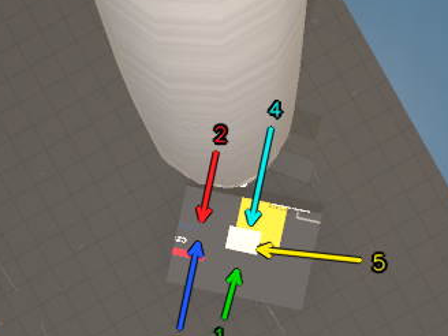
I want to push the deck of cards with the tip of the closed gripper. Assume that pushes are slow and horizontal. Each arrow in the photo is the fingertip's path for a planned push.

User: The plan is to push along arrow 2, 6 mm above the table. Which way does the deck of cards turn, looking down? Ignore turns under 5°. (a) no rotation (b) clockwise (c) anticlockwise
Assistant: c

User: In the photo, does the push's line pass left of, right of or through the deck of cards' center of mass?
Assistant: Left of it

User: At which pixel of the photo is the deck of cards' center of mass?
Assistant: [244, 246]

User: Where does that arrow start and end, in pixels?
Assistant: From [216, 152] to [201, 219]
